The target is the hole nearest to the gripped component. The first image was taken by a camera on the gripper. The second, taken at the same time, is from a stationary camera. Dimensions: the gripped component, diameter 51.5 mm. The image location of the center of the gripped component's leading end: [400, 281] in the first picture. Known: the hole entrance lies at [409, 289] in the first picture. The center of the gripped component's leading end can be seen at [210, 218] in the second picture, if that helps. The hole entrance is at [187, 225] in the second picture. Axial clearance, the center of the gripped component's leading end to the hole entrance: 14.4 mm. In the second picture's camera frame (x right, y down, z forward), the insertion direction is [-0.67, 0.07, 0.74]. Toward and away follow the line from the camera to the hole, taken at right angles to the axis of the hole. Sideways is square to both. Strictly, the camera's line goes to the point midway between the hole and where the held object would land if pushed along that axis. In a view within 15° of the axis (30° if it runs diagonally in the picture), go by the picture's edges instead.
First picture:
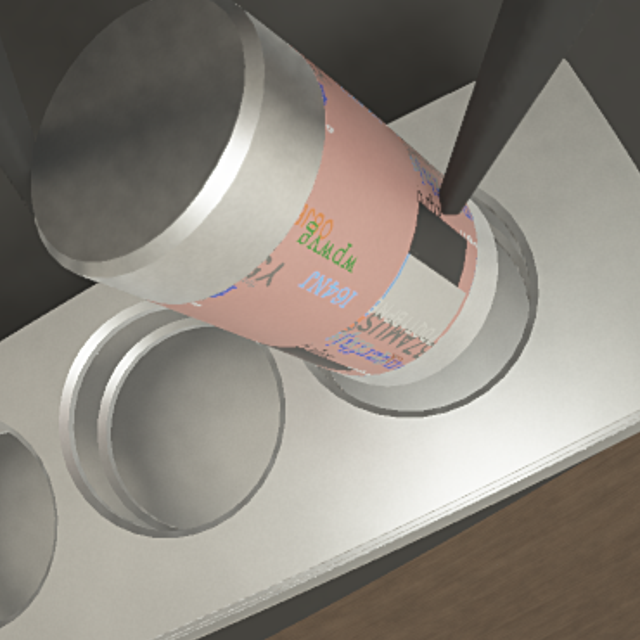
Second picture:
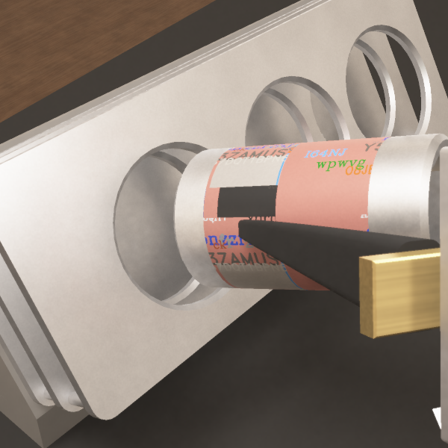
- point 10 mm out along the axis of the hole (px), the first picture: [403, 278]
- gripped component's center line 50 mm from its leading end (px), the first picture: [277, 207]
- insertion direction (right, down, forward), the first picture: [0.30, 0.09, 0.95]
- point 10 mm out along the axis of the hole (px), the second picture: [202, 224]
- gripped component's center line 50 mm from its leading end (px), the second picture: [332, 215]
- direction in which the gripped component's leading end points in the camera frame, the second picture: [-0.89, 0.02, 0.46]
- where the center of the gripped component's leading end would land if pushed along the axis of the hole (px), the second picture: [187, 220]
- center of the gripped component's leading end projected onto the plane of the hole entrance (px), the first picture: [408, 297]

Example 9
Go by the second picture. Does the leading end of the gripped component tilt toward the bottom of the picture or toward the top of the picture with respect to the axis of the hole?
up

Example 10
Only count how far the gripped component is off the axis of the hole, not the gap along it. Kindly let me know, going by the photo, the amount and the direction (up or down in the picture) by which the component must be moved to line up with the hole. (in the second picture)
Down, 2 mm

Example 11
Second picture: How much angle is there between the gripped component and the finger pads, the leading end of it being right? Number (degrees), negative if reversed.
-37

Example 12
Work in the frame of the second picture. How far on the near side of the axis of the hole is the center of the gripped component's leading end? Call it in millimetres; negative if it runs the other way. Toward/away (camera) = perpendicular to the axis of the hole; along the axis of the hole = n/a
0

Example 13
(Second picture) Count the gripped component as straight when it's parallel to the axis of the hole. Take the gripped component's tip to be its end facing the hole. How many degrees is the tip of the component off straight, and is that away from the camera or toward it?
20°, toward the camera

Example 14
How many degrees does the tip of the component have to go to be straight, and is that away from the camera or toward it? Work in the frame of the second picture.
20°, away from the camera
